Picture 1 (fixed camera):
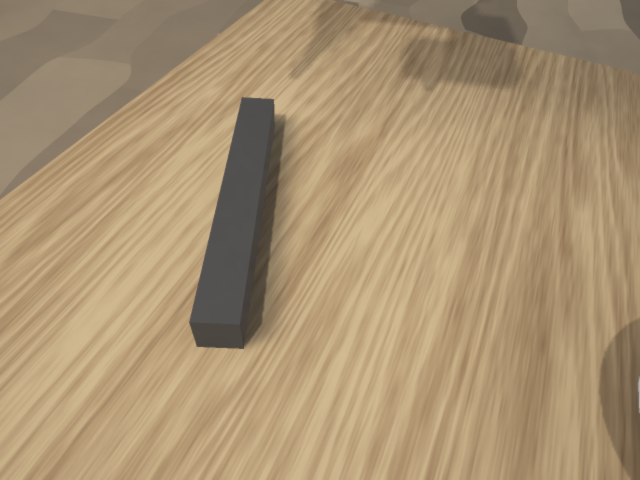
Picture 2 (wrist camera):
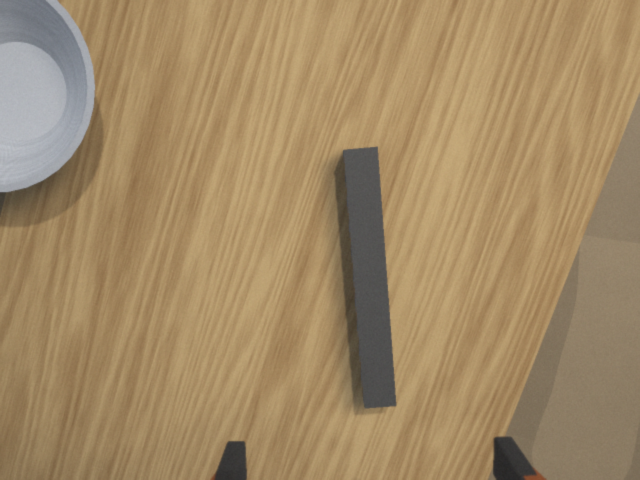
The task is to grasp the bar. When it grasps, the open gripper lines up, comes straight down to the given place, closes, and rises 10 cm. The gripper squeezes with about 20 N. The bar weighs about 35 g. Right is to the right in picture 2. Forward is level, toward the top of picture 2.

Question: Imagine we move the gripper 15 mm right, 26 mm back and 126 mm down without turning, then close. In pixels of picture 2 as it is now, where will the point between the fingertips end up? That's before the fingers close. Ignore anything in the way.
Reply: [378, 376]

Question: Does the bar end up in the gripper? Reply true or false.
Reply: true

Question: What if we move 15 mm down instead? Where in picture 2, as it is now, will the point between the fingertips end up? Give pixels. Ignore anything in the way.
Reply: [365, 433]

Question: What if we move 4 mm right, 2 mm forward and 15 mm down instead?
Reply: [379, 427]
